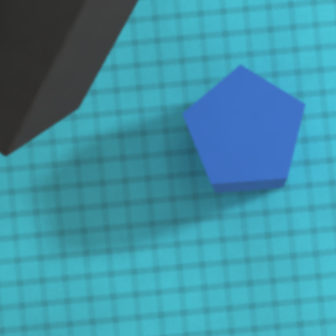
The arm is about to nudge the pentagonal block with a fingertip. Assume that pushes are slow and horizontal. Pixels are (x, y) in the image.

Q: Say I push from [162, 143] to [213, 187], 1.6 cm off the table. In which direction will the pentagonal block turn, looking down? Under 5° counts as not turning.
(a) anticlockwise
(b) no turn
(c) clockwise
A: a
